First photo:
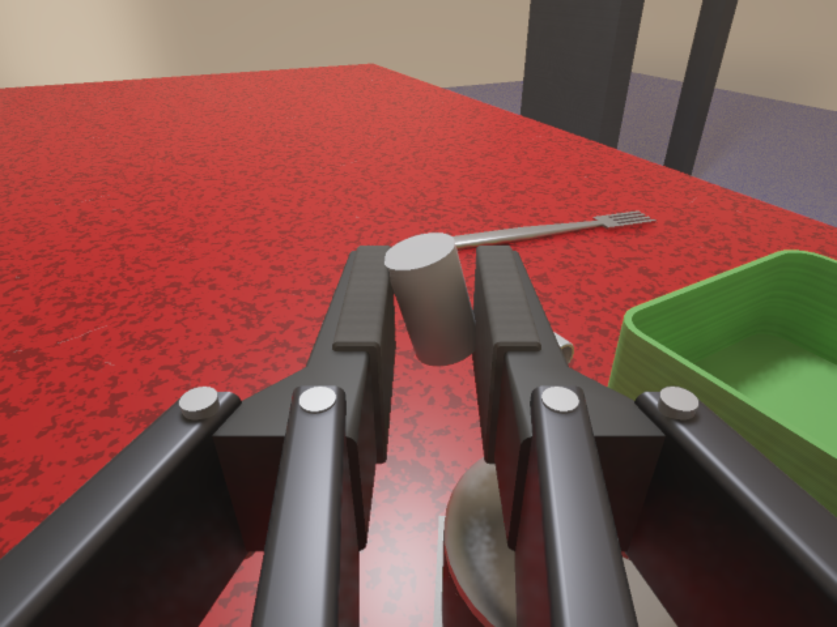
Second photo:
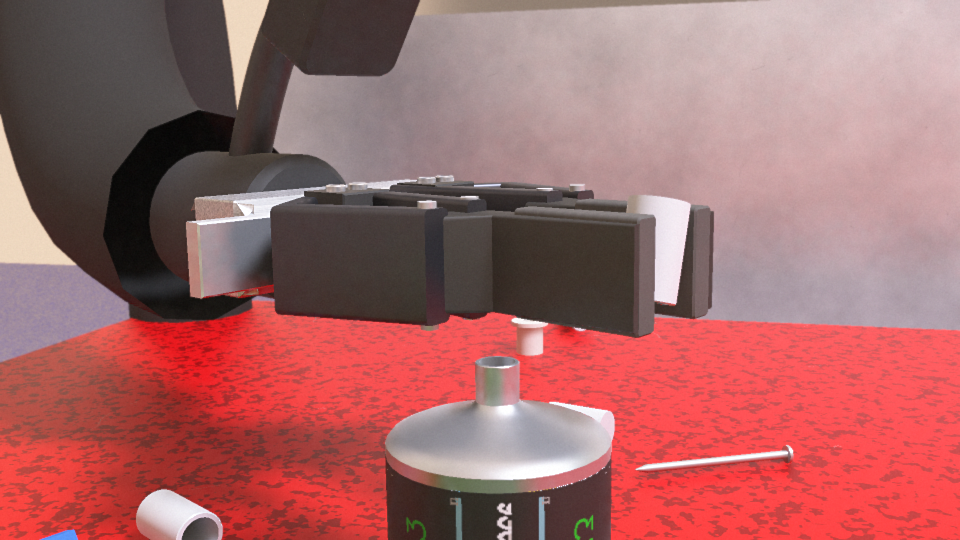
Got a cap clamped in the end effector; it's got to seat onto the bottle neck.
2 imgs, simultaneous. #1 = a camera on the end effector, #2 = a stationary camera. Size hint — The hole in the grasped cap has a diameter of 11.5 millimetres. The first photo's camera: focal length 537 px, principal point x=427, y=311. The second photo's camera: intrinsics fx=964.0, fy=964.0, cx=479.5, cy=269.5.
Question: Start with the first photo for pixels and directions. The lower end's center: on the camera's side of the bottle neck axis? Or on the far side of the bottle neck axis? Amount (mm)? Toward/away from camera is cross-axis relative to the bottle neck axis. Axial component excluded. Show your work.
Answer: The first photo: lower end at x=447, y=345, bottle neck at x=581, y=472
The second photo: lower end at x=644, y=301, bottle neck at x=497, y=361
Let g be the gap along the axis, d the offset away from the first photo's camera, and s the offset to the right in the first photo
s ≈ -29.7 mm
In the first photo it looks 17.5 mm out along the axis: 0.69 g + 0.71 d + 0.14 s = 17.5
In the second photo it looks 13.6 mm out along the axis: 0.97 g - 0.2 d - 0.16 s = 13.6
Solving: g = 12.8 mm, d = 18.0 mm
So: far side, 18.0 mm
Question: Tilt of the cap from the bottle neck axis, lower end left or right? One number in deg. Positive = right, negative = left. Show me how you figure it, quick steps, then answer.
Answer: Lower end at x=447, y=345
20 mm back along its center line: x=423, y=266
If it were straight, that would be at x=449, y=263
The difference has a component of 24.9 px left
At about 5.0 px/mm, that's 24.9 / 5.0 = 5.0 mm
Its rear end leans asin(5.0 / 20) = 14° that way, so its lower end points right
So: 14
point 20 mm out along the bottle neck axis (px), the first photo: x=599, y=393
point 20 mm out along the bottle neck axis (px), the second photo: x=496, y=276
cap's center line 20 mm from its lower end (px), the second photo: x=657, y=216
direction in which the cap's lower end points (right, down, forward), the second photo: [-0.15, 0.99, -0.04]
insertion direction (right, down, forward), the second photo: [0.01, 0.99, 0.16]
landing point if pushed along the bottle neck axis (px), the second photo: x=643, y=355
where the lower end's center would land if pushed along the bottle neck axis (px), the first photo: x=446, y=391
